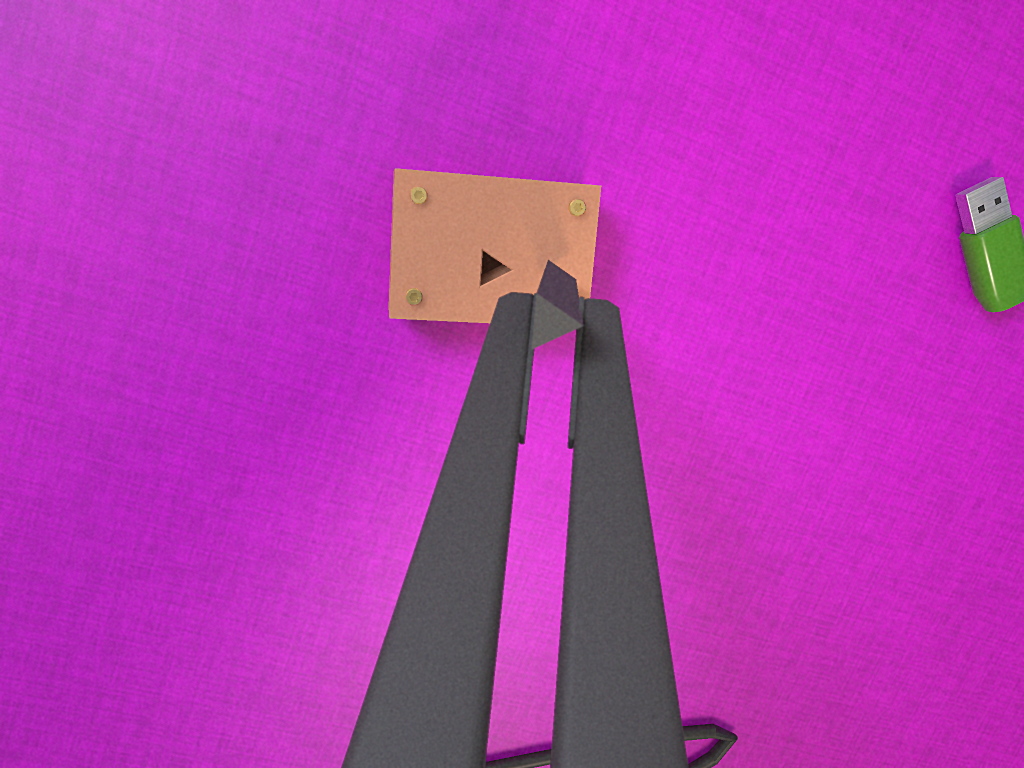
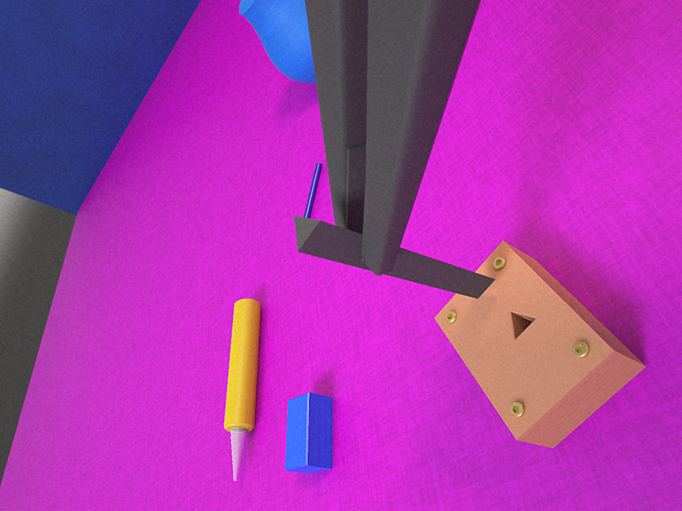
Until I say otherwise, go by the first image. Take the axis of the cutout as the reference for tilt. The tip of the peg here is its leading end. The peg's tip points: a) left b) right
b
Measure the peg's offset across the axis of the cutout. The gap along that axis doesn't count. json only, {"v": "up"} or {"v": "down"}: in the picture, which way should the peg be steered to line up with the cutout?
{"v": "up"}
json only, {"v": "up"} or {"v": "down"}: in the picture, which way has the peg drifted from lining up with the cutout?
{"v": "down"}
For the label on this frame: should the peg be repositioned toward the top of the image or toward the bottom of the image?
Top
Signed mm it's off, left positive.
-14.4 mm
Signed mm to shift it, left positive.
14.4 mm
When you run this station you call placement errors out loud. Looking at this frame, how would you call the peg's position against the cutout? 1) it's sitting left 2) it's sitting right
2
